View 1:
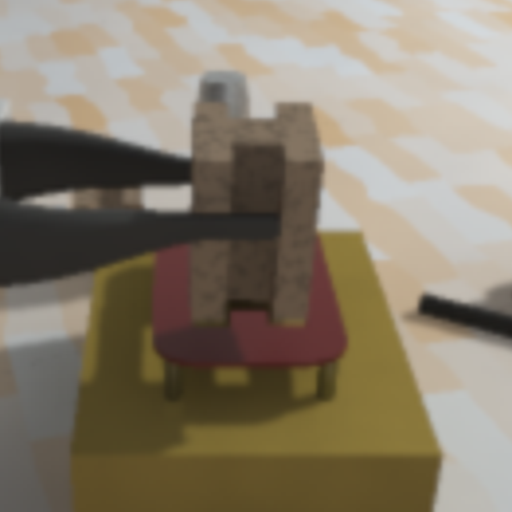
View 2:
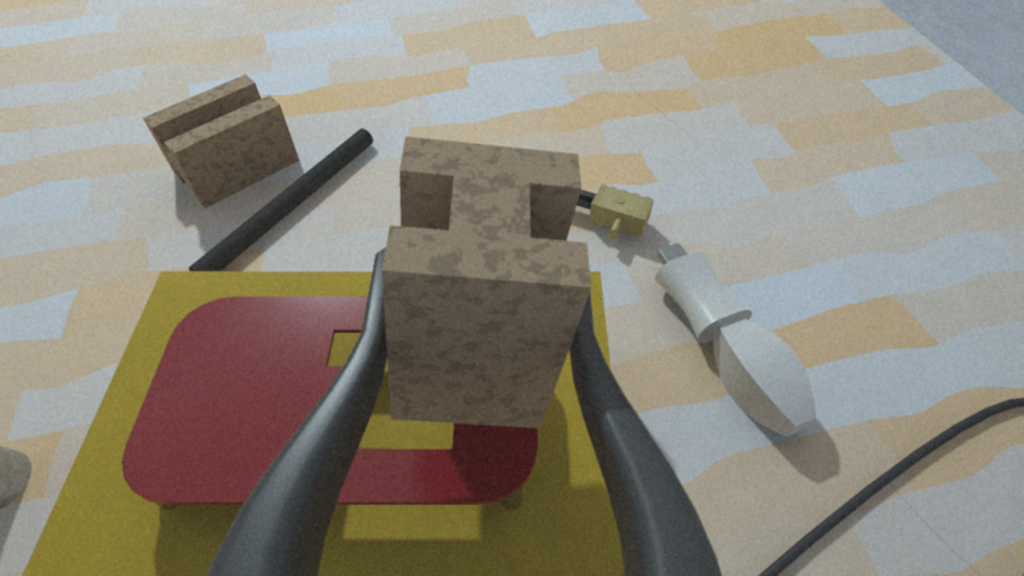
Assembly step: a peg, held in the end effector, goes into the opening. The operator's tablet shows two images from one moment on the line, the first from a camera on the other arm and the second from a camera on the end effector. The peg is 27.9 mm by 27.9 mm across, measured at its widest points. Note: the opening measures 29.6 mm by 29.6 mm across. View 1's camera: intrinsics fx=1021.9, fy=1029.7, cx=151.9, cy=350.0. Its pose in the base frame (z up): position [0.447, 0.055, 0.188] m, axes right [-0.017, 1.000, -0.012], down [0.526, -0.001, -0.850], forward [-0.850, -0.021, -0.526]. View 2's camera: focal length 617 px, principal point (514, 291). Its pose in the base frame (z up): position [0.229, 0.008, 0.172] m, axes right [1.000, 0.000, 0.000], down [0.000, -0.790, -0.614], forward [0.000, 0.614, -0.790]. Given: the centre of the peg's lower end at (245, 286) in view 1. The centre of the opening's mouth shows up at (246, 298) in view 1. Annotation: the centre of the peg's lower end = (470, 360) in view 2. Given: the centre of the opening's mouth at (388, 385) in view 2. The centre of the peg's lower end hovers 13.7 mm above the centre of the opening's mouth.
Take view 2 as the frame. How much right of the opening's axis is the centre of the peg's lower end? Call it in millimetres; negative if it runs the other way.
17.6
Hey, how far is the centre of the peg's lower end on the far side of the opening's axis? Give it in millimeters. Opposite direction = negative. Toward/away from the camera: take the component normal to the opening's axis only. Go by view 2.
-6.9
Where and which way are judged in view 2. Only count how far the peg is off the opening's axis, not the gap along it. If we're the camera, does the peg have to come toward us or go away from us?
away from us
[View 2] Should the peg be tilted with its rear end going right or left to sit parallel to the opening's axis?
left
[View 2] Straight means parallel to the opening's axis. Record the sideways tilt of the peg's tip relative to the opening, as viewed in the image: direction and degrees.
Left, 7°
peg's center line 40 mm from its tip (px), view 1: (254, 141)
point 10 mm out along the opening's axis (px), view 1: (248, 265)
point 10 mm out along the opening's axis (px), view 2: (380, 361)
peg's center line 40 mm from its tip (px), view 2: (489, 218)
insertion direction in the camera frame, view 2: [0.00, 0.61, 0.79]
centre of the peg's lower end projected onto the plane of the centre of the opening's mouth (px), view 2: (473, 393)
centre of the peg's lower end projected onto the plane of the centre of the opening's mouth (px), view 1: (243, 333)
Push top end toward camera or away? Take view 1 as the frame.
away
